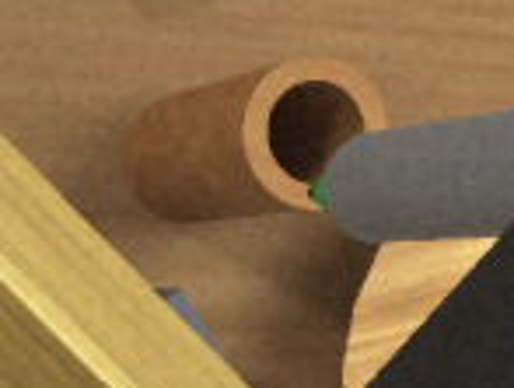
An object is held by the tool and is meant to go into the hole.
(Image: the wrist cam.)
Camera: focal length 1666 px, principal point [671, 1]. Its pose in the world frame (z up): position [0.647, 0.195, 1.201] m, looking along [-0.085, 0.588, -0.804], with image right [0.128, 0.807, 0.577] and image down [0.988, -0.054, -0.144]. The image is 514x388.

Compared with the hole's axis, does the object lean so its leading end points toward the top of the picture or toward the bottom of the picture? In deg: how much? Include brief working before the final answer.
Leading end at [311, 193]
50 mm back along its center line: [478, 176]
If it were straight, that would be at [469, 173]
The difference has a component of 5.0 px toward the bottom of the picture
At about 7.82 px/mm, that's 5.0 / 7.82 = 0.6 mm
Its tail end leans asin(0.6 / 50) = 1° that way, so its leading end points toward the top of the picture
=> up, 1°
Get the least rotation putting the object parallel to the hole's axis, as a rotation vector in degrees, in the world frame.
[1, -1, 0]
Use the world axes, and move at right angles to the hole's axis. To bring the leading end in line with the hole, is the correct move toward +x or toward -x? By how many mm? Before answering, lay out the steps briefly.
Move toward the bottom of the picture ≈ -9.5 mm, along [1.00, 0.04, 0.00]
Move away from the viewer ≈ 13.2 mm, along [-0.04, 1.00, 0.00]
x: -9.5 × 1.0 + 13.2 × -0.04 = -10.0 mm
=> -x, 10.0 mm
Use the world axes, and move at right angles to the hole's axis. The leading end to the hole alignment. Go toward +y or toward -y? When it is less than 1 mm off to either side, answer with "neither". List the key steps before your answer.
Move toward the bottom of the picture ≈ -9.5 mm, along [1.00, 0.04, 0.00]
Move away from the viewer ≈ 13.2 mm, along [-0.04, 1.00, 0.00]
y: -9.5 × 0.04 + 13.2 × 1.0 = 12.8 mm
=> +y
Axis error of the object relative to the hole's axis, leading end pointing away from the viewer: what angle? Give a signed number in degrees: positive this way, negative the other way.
-1
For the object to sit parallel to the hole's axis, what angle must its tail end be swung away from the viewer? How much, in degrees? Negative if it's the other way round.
-1
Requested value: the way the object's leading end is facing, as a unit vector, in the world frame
[-0.01, -0.02, -1.00]
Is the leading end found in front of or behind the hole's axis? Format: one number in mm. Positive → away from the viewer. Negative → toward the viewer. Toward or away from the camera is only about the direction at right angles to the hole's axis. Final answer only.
-13.2
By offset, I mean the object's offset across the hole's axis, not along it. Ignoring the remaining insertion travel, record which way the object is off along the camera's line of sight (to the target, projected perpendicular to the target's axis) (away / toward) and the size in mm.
Toward, 13.2 mm
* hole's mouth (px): [317, 132]
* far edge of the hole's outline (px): [364, 124]
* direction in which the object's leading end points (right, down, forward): [-0.60, 0.13, 0.79]
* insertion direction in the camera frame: [-0.58, 0.14, 0.80]
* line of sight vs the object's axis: 25°
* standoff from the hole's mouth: 24.7 mm
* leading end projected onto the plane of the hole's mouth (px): [251, 200]
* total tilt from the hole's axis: 2°
